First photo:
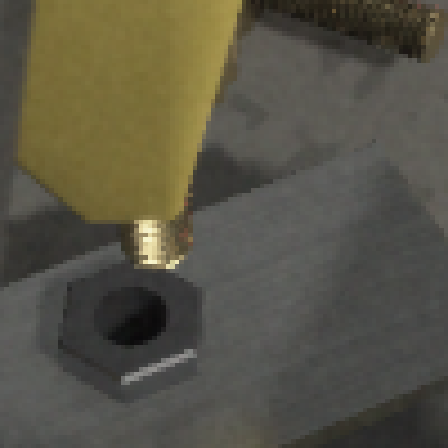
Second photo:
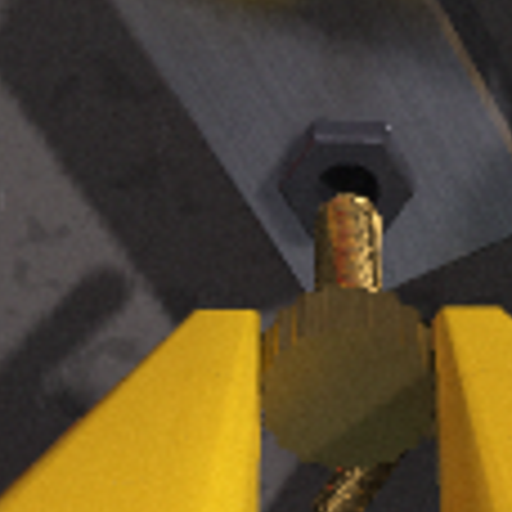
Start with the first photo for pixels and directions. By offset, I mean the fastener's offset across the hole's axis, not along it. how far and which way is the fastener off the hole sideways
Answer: 2.7 mm right

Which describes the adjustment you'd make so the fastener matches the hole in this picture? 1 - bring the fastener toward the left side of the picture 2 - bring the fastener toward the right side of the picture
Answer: 1

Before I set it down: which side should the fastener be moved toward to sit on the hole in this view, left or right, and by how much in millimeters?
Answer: Left, 2.7 millimeters
